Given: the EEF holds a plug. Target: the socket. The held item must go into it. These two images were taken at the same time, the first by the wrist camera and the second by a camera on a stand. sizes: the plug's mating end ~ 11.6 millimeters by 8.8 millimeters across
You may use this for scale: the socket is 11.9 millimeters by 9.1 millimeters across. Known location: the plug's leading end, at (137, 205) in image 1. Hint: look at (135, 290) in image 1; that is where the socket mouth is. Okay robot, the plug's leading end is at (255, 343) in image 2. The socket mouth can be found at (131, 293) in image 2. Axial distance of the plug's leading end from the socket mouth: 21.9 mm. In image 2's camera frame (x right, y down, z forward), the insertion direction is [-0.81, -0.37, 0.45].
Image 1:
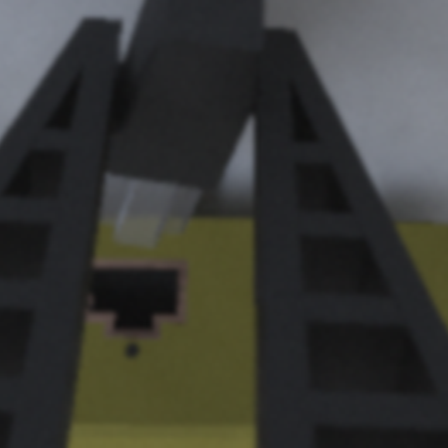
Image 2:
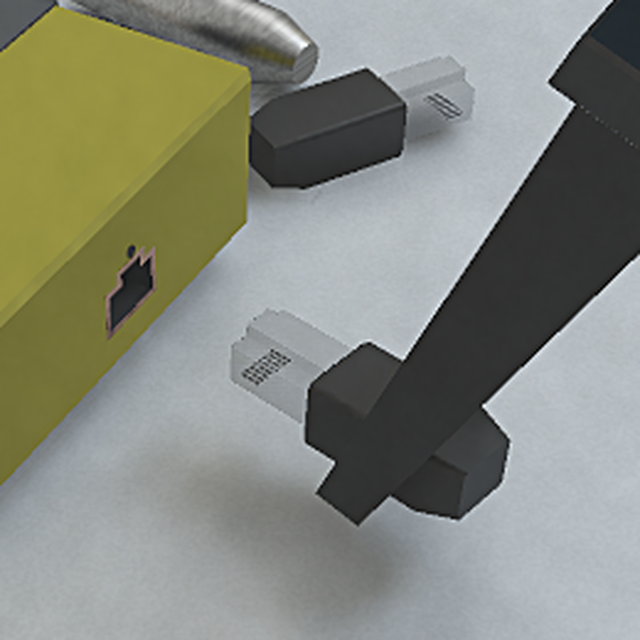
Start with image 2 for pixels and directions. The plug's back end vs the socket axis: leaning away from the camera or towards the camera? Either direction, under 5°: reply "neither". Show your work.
If it were straight, the plug would be seen about 69° from end-on
It's seen about 62° from end-on
Its back end leans 69 - 62 = 7° towards the camera, so its leading end points away from the camera
Answer: Towards
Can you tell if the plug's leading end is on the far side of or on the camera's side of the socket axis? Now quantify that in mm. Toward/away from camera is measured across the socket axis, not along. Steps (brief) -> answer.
Image 2: leading end at (255, 343), socket at (131, 293)
Image 1: leading end at (137, 205), socket at (135, 290)
Let g be the gap along the axis, d the offset away from image 2's camera, and s the offset downward in image 2
s ≈ 0.1 mm
In image 2 it looks 19.9 mm out along the axis: 0.91 g + 0.42 d = 19.9
In image 1 it looks 0.0 mm across the axis (right is positive): -0.68 d + 0.74 s = 0.0
Solving: g = 21.8 mm, d = 0.1 mm
Answer: Far side, 0.1 mm
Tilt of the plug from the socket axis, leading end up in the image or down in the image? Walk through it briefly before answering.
Leading end at (255, 343)
30 mm back along its center line: (418, 441)
If it were straight, that would be at (440, 417)
The difference has a component of 29.8 px down in the image
At about 7.13 px/mm, that's 29.8 / 7.13 = 4.2 mm
Its back end leans asin(4.2 / 30) = 8° that way, so its leading end points up in the image
Answer: Up
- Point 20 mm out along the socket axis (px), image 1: (137, 214)
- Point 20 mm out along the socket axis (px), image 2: (244, 338)
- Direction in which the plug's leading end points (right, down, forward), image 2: [-0.69, -0.47, 0.55]
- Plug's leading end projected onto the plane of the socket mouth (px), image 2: (131, 294)
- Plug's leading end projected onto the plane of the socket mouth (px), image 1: (135, 289)
